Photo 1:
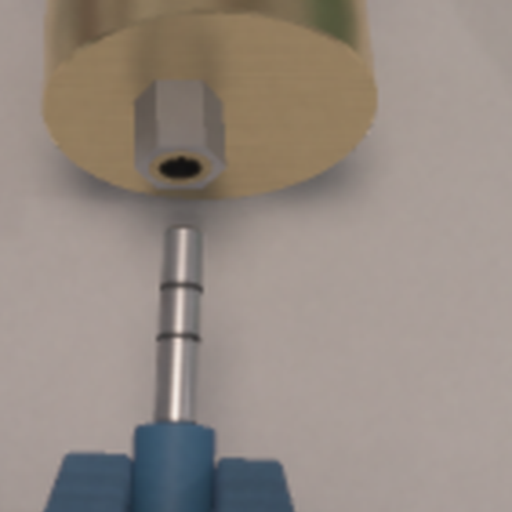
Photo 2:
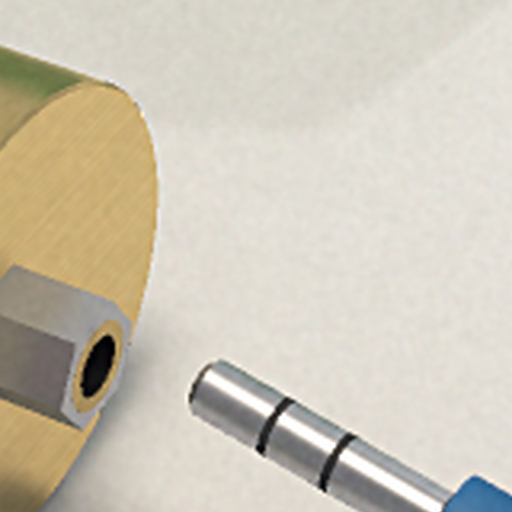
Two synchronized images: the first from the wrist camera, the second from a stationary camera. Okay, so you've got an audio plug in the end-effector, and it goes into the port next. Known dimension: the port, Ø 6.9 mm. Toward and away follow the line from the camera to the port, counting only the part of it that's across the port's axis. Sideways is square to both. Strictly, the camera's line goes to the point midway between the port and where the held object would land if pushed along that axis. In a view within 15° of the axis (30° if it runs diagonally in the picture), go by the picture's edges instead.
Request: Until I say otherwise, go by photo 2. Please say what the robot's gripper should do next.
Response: Tilt the audio plug's back end 9 degrees up in the image and 4 degrees closer to the camera, pivoting on its tip. Shift the audio plug 2.2 mm down in the image and 2.4 mm farther from the camera. Then push it straight in.
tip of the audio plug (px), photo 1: [183, 229]
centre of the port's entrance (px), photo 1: [180, 168]
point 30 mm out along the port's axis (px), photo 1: [186, 346]
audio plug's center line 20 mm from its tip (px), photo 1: [178, 360]
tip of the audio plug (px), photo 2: [201, 382]
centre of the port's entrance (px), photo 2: [97, 366]
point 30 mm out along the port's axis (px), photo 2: [350, 462]
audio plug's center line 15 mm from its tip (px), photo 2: [323, 454]
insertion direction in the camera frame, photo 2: [-0.89, -0.24, 0.39]
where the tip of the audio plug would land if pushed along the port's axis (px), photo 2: [96, 343]
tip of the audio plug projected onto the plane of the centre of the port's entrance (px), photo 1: [181, 157]
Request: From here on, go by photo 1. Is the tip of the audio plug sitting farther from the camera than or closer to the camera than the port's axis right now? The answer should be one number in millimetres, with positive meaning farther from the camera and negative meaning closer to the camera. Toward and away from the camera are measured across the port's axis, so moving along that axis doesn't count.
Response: -3.2
